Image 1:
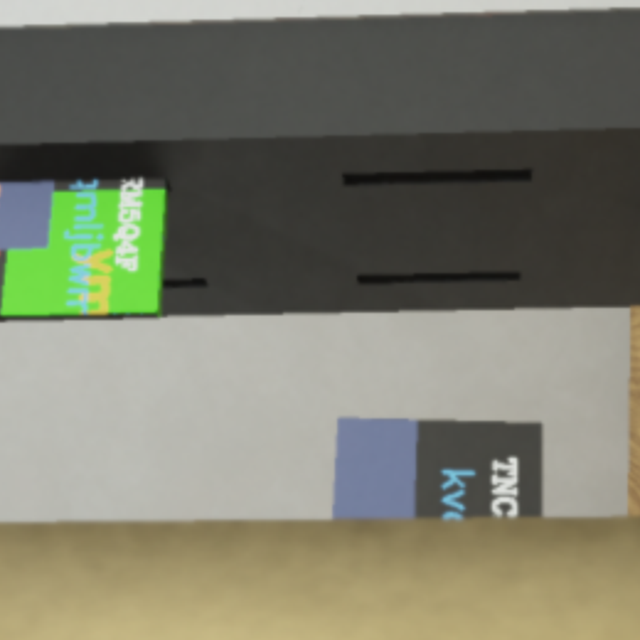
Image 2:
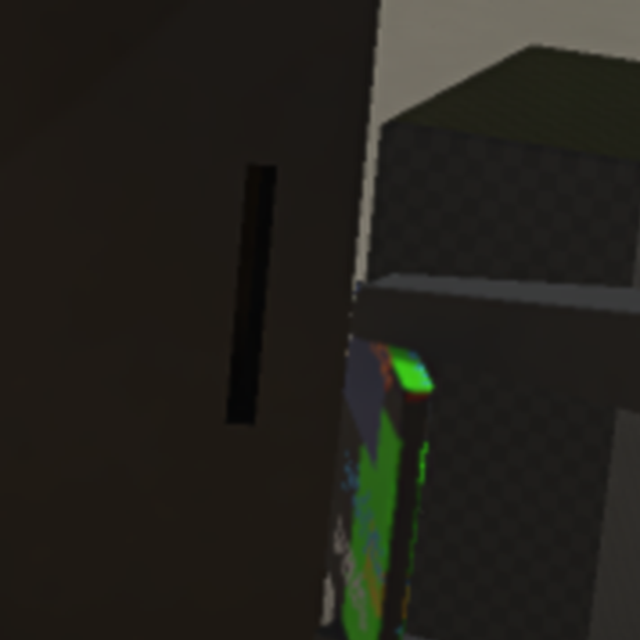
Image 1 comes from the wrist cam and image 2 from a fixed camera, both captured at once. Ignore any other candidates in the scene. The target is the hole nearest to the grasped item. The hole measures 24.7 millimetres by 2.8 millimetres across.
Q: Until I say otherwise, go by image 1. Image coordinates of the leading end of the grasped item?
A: (439, 422)
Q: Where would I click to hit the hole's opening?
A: (437, 177)
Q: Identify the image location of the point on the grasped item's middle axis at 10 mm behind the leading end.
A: (437, 503)
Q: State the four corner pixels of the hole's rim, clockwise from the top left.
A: (342, 173), (532, 168), (531, 181), (344, 186)
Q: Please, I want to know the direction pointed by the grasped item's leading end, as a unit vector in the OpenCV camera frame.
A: [0.03, -0.96, 0.28]
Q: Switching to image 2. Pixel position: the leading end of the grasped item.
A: (352, 424)
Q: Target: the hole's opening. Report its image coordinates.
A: (251, 296)
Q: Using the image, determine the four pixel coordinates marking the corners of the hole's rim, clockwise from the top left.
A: (246, 163), (277, 165), (255, 425), (225, 424)
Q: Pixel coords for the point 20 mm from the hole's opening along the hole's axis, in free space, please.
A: (272, 361)
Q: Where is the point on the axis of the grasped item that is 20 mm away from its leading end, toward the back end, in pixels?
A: (381, 496)
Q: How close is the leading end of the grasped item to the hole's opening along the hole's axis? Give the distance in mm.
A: 37 mm
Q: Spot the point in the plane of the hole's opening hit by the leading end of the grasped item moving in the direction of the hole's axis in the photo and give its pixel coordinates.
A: (304, 297)
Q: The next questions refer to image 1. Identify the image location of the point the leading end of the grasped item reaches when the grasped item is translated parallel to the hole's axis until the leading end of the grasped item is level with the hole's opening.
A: (435, 154)
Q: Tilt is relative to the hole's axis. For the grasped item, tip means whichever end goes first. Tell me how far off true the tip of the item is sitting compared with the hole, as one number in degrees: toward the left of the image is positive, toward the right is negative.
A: -2°
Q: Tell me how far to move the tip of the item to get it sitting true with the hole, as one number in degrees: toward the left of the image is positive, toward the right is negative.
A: 2°
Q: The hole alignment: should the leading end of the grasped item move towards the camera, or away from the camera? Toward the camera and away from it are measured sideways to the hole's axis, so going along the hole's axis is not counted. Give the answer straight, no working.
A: Away
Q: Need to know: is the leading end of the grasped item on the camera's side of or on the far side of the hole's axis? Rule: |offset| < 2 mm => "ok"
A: Camera's side
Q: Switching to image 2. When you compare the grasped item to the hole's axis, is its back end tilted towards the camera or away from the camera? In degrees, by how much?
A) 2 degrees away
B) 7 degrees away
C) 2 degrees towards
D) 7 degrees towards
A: C
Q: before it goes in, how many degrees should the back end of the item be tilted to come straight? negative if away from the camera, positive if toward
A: -2°
